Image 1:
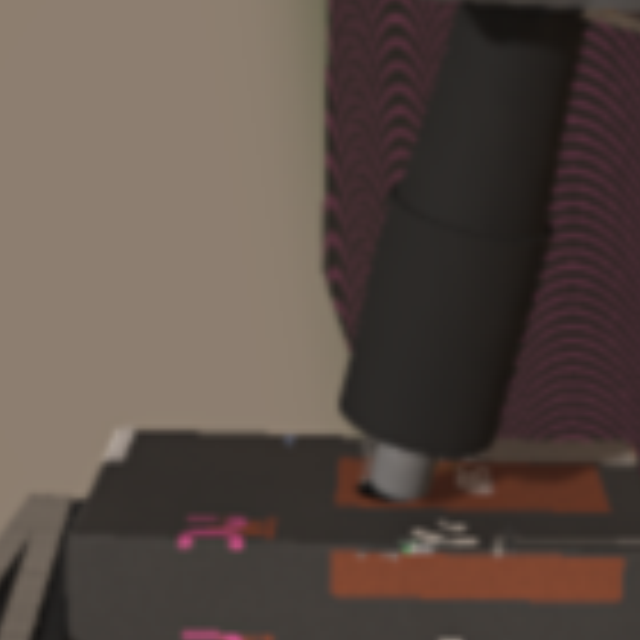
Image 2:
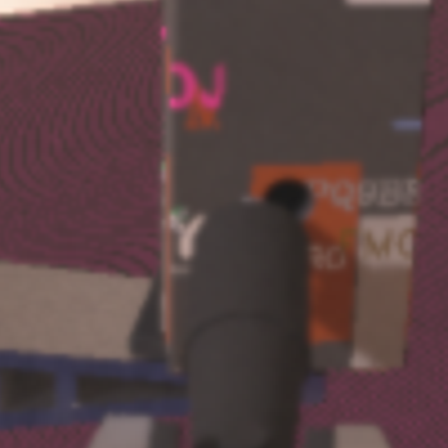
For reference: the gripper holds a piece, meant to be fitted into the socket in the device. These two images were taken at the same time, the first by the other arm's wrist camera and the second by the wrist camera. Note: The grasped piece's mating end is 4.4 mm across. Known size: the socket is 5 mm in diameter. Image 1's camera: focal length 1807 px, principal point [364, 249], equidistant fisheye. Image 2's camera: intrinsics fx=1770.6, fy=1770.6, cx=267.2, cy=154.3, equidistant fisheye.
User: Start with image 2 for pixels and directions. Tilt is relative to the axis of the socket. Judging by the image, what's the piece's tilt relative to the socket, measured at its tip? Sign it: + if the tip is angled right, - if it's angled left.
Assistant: 9.0°
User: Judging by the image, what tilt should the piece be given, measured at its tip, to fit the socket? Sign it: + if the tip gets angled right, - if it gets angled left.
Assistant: -9.0°
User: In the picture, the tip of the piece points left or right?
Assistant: right
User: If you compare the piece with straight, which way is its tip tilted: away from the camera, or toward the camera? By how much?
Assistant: Toward the camera, 9.9 degrees
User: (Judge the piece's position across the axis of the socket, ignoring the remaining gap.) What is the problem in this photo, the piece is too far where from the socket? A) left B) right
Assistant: A
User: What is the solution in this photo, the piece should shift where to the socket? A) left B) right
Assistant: B
